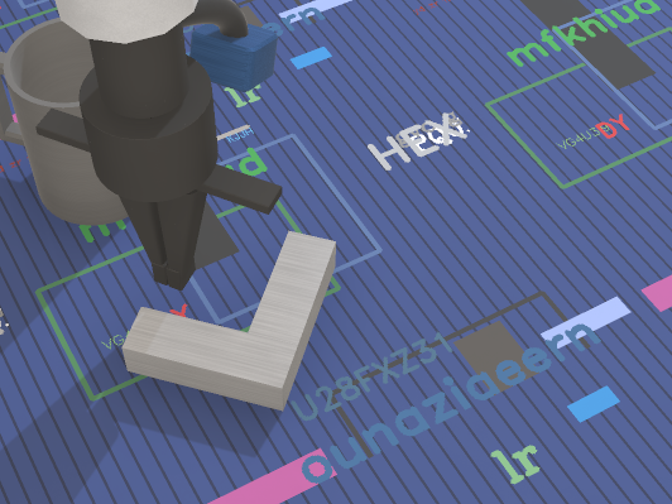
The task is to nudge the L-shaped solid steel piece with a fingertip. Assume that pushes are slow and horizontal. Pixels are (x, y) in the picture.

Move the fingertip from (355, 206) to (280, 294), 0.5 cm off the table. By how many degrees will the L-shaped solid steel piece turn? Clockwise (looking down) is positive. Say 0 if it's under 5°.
0
